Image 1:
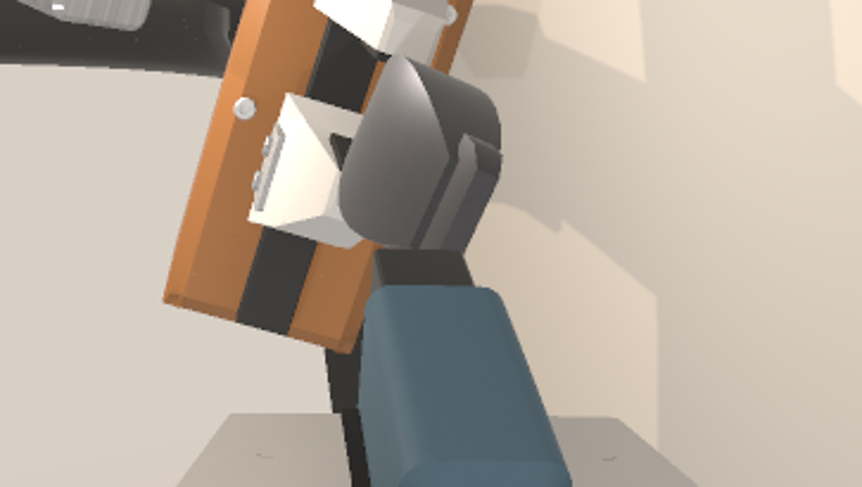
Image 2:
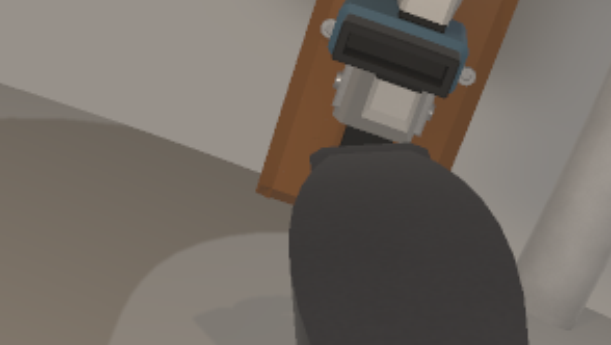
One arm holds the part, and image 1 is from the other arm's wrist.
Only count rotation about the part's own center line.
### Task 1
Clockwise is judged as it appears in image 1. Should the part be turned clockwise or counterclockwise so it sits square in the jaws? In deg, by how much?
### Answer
Counterclockwise, 5°

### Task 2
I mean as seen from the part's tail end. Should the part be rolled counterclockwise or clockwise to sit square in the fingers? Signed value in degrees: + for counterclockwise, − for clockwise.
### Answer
-5

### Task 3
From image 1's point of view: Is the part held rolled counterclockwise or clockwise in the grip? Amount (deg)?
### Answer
Clockwise, 5°
